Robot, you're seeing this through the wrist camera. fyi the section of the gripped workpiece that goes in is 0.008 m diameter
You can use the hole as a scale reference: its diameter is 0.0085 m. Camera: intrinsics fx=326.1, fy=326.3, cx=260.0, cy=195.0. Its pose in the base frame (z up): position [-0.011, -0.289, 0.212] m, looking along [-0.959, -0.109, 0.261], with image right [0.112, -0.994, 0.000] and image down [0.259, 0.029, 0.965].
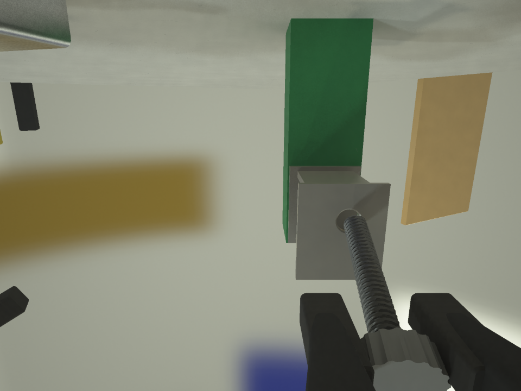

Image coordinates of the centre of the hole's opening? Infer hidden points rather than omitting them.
(348, 221)
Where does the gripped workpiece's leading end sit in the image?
(354, 223)
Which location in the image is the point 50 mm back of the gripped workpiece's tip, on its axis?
(391, 357)
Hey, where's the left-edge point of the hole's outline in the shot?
(337, 221)
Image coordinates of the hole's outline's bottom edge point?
(347, 232)
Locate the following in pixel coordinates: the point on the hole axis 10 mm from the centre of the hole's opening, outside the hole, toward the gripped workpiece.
(356, 231)
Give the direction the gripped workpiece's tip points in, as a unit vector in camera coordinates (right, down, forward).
[0.08, -0.52, 0.85]
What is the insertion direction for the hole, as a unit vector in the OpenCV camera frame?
[0.00, -0.26, 0.97]
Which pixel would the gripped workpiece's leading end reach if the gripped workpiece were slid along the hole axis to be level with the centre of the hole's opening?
(352, 220)
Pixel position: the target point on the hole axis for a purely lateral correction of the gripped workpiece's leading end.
(351, 224)
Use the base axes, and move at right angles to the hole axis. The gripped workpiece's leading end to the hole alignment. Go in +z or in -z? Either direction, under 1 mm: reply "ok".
ok
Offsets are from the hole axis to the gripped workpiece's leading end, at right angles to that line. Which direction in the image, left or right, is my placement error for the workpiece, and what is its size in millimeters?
Right, 1.3 mm
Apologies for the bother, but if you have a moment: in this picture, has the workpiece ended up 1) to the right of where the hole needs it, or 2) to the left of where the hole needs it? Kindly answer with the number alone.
1
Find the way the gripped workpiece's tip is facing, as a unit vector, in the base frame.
[-0.94, -0.19, -0.28]
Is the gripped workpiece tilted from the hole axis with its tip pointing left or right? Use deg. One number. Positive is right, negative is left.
4.8
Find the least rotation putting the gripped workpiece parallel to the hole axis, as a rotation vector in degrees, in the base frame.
[-2, 16, -5]
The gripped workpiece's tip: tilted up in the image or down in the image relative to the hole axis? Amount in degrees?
Up, 16.0 deg
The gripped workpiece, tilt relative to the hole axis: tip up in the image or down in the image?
Up
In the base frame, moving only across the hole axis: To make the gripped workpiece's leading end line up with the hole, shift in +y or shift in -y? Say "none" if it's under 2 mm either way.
none
